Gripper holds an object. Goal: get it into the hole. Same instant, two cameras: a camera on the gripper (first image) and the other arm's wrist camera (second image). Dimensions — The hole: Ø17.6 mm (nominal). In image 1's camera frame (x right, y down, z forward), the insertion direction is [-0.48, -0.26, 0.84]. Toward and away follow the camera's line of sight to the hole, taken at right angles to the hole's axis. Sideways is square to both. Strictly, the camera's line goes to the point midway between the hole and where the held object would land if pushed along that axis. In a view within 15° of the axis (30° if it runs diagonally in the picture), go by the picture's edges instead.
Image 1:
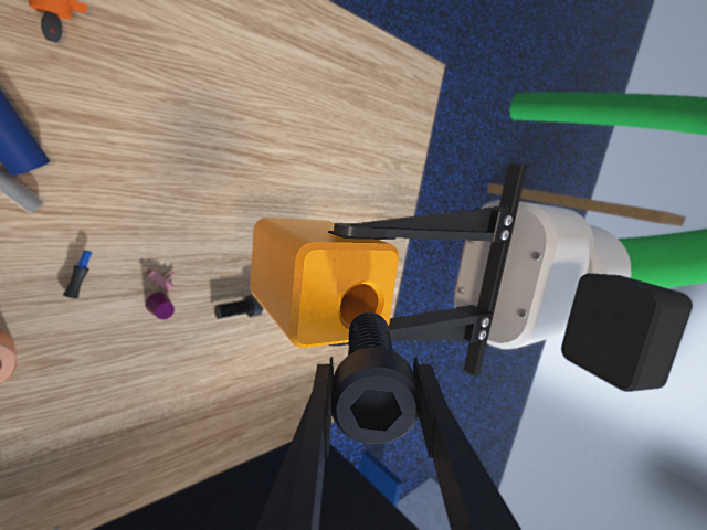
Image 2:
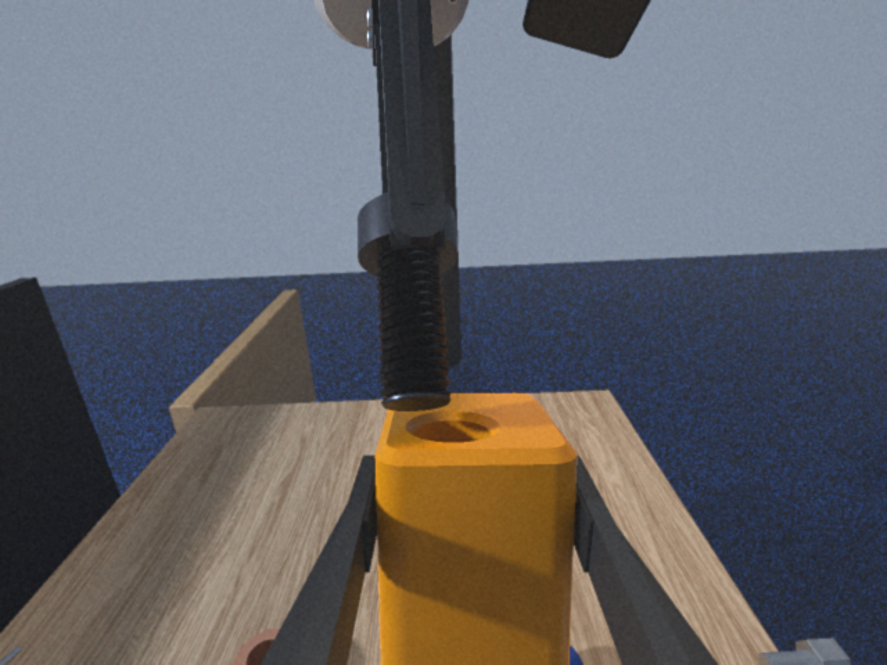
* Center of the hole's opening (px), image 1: (361, 306)
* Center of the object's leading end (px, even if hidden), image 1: (368, 329)
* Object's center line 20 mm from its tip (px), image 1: (371, 355)
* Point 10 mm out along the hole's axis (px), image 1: (375, 315)
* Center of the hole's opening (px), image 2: (452, 425)
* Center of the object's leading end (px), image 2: (416, 405)
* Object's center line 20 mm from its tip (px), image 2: (412, 321)
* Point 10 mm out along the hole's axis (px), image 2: (452, 382)
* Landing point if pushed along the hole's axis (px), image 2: (416, 427)
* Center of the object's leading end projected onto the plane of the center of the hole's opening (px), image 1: (362, 324)
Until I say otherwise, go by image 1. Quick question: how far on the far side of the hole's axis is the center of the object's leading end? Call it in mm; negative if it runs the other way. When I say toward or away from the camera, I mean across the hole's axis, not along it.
5.6
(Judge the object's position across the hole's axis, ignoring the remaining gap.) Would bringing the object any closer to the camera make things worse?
No
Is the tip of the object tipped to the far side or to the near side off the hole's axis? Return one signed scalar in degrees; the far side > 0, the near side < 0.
22
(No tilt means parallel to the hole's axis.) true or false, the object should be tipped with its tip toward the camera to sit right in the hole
true
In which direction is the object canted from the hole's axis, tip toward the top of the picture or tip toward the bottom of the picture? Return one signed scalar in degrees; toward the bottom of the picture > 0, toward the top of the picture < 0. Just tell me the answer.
-18
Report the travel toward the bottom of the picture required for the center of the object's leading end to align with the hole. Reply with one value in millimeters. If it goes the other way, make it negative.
-5.9
